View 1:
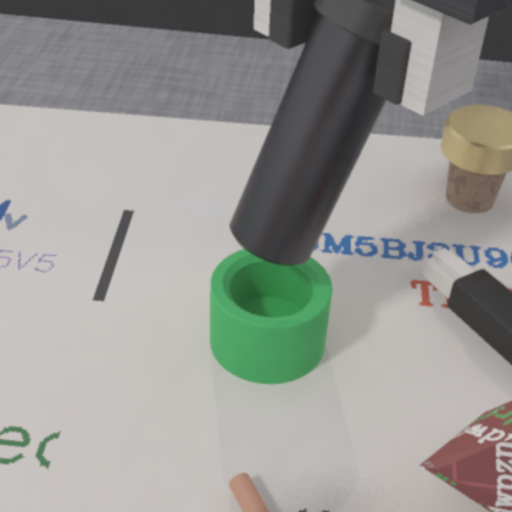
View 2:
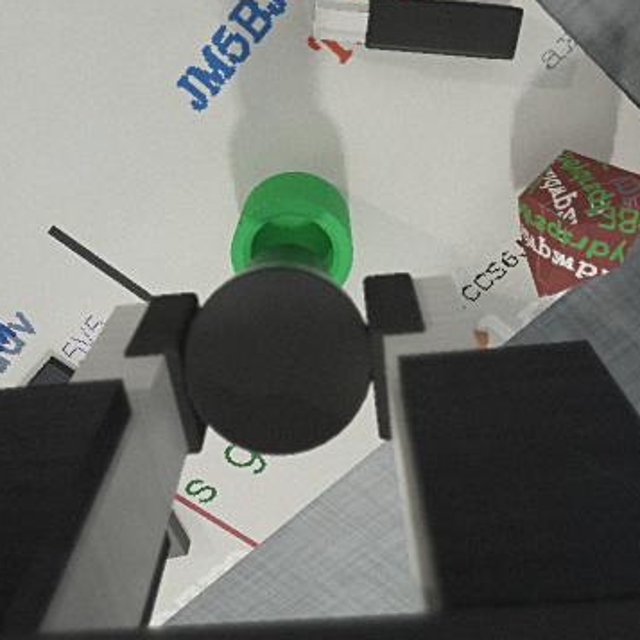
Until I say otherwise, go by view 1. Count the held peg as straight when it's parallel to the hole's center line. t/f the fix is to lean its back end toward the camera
true
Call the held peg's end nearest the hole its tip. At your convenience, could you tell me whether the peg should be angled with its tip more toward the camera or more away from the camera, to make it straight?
Away
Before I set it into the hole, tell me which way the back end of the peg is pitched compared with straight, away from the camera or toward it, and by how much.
Away from the camera by 12°
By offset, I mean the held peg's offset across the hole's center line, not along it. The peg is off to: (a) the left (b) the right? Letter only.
a
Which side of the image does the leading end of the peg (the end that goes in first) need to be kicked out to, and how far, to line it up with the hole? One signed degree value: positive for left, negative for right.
-19°
